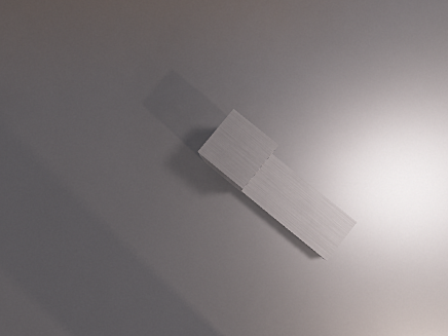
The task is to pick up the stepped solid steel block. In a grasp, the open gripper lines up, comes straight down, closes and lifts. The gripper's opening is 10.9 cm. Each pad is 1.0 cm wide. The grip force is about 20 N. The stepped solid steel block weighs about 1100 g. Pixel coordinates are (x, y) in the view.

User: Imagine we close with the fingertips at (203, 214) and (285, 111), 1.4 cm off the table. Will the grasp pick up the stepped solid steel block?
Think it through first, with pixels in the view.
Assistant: Way in: clear.
The fingers overlap it by 3.7 cm from their tips.
Width at the pads: 3.9 cm
Once gripped, the pads press on it head-on.
Weight: about 1100 g
Center of mass: (261, 175), 1.7 cm horizontally from the middle of where it's gripped
The pads can hold that.
Answer: Yes.
